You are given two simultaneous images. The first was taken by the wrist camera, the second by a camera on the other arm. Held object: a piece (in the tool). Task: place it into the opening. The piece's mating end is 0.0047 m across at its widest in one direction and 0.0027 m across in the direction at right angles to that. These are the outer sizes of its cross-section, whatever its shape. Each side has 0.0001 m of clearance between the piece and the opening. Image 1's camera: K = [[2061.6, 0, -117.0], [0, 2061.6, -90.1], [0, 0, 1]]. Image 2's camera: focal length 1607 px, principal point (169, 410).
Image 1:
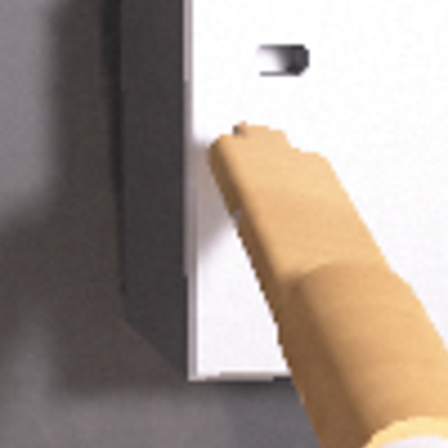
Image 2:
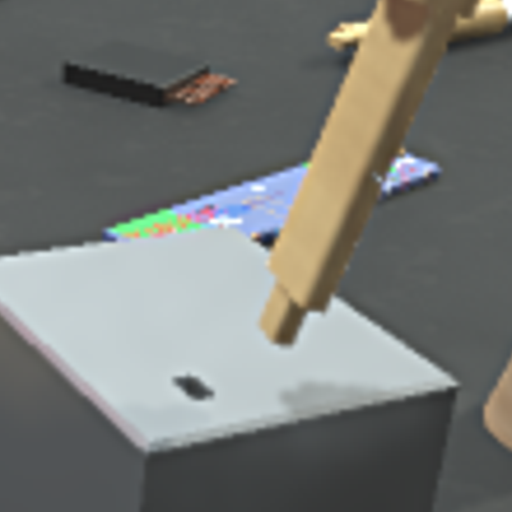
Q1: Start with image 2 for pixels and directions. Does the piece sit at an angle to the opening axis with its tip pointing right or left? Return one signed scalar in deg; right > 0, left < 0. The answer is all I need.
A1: -15

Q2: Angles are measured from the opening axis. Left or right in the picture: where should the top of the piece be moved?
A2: Left

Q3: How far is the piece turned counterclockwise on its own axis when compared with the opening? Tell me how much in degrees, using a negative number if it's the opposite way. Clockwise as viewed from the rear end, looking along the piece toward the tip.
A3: -12

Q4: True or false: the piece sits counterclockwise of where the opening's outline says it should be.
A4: False.

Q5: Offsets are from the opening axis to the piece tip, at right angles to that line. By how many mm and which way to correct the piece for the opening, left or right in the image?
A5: 7 mm left

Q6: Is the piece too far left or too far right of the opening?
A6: right

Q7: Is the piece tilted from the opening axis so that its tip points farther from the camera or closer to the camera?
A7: closer
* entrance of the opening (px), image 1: (281, 59)
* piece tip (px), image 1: (257, 138)
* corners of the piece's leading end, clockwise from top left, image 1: (234, 118), (288, 129), (280, 158), (226, 148)
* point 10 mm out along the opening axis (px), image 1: (315, 68)
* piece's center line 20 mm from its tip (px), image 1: (304, 233)
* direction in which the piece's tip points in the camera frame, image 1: [0.00, -0.25, 0.97]
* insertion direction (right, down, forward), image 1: [-0.09, 0.00, 1.00]
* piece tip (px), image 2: (274, 335)
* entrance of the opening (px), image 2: (193, 387)
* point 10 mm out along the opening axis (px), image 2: (204, 297)
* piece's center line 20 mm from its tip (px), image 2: (355, 152)
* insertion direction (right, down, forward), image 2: [-0.10, 0.87, 0.48]
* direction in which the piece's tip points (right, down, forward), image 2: [-0.35, 0.84, 0.41]
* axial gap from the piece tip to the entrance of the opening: 7 mm
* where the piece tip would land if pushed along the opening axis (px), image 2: (266, 395)
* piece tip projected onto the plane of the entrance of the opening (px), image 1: (236, 130)

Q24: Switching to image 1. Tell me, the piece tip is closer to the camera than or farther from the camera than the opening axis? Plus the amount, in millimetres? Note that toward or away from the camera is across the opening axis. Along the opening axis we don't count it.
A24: 2 mm closer

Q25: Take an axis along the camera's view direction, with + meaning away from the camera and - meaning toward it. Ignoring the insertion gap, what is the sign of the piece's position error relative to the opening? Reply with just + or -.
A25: -
